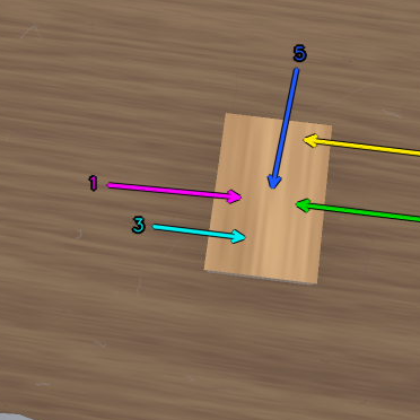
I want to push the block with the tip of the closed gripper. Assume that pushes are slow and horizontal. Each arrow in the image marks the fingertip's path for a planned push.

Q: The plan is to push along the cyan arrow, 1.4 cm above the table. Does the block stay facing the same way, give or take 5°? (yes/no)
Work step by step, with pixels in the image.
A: The push goes from (154, 226) to (242, 237).
In the image, it goes mostly right.
The center of mass is at (268, 201).
The push's line passes below the center of mass.
Pushing right, below the center of mass, turns it counterclockwise.
Answer: no
